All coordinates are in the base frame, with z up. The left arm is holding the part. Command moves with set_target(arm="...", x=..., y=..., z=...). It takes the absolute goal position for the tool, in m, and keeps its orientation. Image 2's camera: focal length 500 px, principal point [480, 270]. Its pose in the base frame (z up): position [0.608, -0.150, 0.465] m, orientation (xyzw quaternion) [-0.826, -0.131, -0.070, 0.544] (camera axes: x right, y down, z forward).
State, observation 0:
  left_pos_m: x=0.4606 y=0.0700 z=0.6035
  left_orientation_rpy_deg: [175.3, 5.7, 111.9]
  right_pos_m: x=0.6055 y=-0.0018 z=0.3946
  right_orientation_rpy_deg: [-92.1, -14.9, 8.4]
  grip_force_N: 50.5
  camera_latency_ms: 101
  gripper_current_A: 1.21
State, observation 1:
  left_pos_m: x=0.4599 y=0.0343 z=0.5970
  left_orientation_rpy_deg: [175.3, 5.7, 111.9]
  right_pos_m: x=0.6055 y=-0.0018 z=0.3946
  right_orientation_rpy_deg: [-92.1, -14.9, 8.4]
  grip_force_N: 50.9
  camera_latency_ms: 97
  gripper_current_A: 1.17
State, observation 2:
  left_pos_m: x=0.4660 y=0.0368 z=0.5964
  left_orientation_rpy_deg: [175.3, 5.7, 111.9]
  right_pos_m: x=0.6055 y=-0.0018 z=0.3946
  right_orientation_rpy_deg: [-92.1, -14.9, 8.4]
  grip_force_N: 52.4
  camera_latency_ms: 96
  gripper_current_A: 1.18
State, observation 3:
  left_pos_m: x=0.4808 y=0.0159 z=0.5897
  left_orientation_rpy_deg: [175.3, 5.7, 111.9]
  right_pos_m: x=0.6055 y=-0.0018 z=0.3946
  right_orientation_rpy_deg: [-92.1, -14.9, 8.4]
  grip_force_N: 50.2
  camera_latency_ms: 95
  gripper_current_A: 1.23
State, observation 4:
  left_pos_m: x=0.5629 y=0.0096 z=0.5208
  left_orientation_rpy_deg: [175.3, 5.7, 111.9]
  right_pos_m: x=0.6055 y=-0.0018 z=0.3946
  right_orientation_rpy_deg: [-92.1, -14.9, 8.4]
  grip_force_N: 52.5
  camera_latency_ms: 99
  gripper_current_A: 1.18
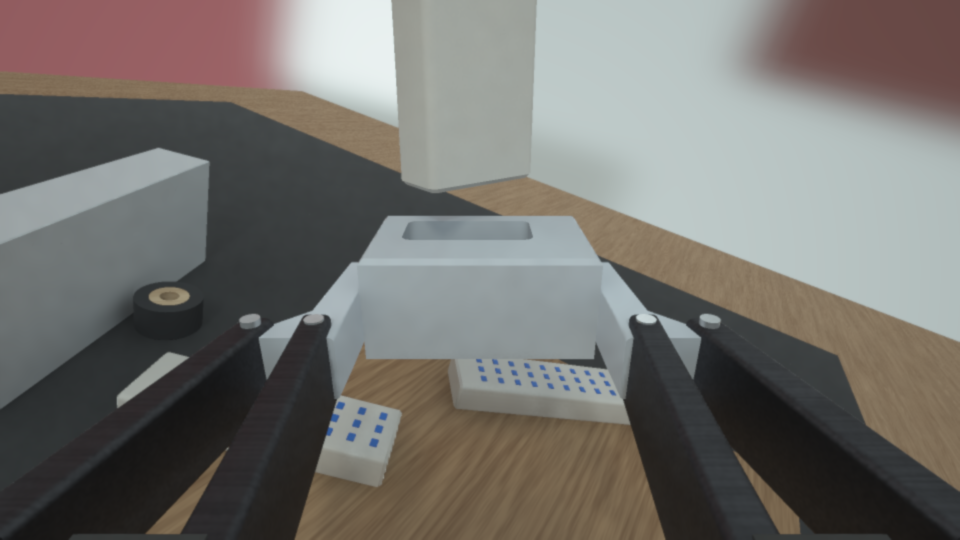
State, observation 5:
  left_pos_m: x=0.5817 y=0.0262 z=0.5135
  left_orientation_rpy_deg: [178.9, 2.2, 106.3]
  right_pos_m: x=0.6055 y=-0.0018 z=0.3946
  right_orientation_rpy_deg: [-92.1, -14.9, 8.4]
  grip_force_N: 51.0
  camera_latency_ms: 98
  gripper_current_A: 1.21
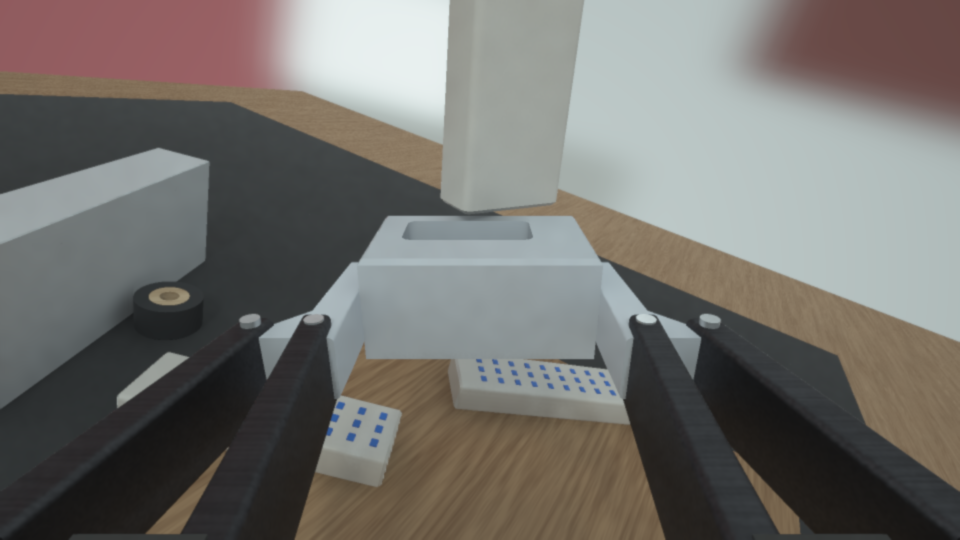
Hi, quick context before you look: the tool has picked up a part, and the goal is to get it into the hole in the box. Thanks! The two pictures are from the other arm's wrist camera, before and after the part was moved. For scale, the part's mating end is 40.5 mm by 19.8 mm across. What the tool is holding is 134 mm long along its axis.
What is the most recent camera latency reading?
98 ms
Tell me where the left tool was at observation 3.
x=0.4808 y=0.0159 z=0.5897
